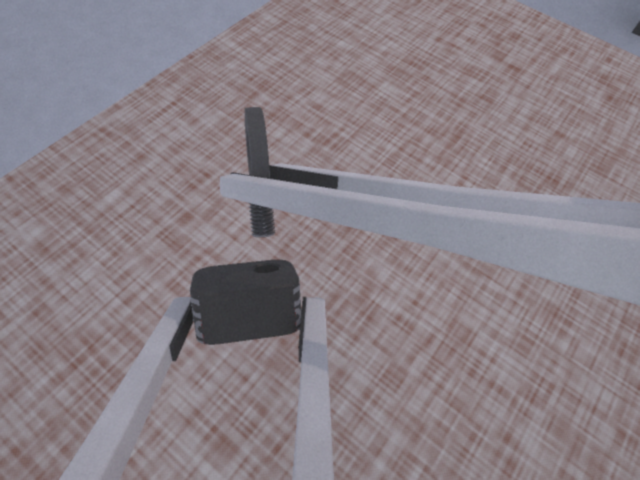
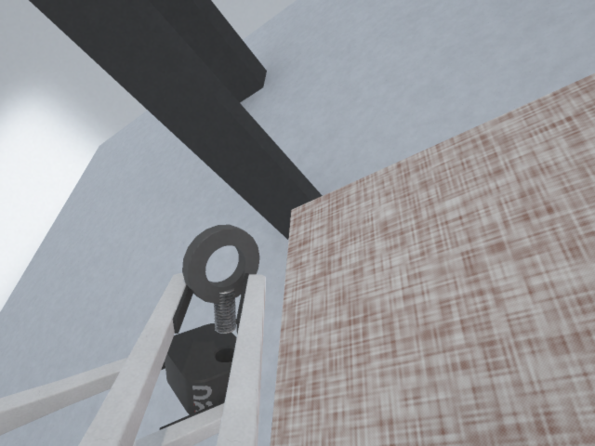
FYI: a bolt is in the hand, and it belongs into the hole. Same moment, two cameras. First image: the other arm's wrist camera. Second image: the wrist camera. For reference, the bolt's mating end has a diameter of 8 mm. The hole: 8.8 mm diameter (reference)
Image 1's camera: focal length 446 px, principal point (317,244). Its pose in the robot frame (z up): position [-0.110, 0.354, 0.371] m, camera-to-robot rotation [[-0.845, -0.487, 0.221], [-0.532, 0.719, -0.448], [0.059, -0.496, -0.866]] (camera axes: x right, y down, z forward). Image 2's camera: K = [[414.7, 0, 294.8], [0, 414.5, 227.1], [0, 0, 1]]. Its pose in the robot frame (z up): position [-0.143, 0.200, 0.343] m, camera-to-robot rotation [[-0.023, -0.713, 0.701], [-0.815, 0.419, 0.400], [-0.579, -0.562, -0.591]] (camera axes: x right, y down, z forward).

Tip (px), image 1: (263,234)
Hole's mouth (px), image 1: (266,267)
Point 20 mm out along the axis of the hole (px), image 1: (261,207)
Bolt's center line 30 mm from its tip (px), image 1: (255,138)
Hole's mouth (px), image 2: (226,354)
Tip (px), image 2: (225,328)
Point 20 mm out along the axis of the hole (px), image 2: (224,307)
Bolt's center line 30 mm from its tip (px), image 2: (222,252)
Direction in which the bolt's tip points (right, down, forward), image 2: [-0.02, 0.95, 0.32]
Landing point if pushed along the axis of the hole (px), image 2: (226,354)
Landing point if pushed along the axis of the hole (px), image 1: (266,267)

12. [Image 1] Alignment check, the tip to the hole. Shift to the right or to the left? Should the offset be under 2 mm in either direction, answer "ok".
ok
